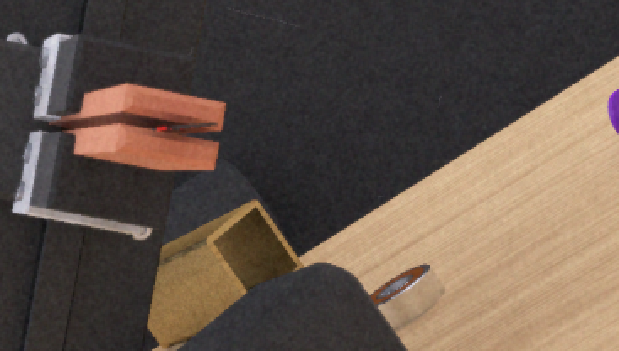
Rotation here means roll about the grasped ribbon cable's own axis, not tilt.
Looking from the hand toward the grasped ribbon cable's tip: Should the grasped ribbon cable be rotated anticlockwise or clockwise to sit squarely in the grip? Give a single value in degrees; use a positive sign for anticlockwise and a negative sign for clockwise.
15

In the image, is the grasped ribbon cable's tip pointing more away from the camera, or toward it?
toward

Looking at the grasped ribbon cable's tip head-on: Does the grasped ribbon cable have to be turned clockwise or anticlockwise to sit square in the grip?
clockwise
